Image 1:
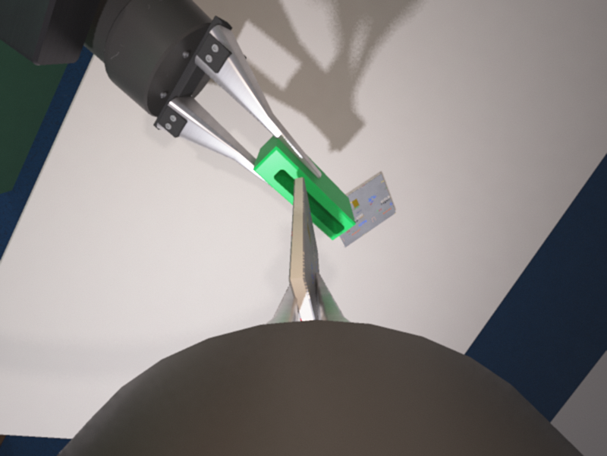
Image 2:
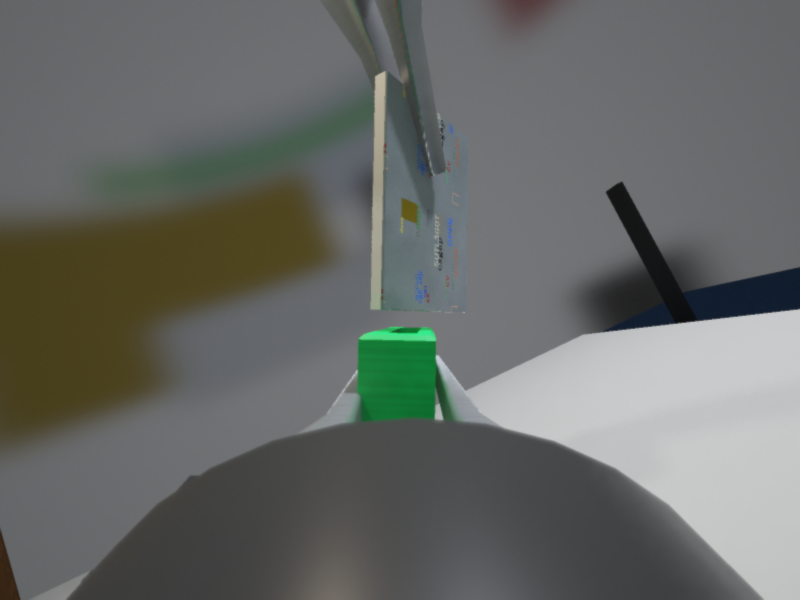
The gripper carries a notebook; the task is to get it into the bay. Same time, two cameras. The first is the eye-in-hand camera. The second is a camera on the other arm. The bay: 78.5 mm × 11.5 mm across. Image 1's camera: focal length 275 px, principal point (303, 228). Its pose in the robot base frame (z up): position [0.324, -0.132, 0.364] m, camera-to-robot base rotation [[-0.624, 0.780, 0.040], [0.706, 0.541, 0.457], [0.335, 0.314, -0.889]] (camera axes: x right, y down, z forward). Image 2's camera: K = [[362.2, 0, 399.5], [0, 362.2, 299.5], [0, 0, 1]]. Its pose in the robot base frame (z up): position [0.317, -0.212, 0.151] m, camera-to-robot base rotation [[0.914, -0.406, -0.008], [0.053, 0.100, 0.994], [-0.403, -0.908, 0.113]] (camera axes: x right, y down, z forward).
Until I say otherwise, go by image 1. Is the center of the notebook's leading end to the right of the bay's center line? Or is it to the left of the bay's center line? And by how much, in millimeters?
3.9 mm left

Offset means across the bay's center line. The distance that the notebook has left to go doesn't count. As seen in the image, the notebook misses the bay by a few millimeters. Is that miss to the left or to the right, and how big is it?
To the left, 3.9 mm

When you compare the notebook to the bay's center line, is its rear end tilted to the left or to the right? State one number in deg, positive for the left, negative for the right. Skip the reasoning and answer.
0.0

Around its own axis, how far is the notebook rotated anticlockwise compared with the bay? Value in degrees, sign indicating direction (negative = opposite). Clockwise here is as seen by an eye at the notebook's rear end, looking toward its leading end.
-33.5

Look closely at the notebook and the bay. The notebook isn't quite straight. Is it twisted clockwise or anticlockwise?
clockwise

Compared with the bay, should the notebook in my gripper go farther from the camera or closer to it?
It should go closer to the camera.

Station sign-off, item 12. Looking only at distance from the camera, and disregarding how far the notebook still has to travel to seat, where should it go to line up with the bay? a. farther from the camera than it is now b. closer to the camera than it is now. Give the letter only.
b

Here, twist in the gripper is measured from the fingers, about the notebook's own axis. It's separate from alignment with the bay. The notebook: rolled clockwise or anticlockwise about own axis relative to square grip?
anticlockwise

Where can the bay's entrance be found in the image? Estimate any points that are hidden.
(311, 204)

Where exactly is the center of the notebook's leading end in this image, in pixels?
(307, 218)

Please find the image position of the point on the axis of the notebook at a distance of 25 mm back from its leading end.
(307, 237)

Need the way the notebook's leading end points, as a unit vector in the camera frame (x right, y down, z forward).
[0.00, -0.58, 0.81]

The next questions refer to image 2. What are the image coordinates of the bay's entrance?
(408, 329)

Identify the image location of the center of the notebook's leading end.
(425, 311)

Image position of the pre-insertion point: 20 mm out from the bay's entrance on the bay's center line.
(408, 289)

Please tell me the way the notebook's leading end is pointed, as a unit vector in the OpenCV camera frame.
[-0.02, 1.00, -0.05]

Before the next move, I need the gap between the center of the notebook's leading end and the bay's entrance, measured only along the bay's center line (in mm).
9.3

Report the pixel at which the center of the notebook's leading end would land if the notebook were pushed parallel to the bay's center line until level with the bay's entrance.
(425, 329)

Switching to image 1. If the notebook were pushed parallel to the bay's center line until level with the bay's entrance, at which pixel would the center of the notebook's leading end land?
(307, 212)
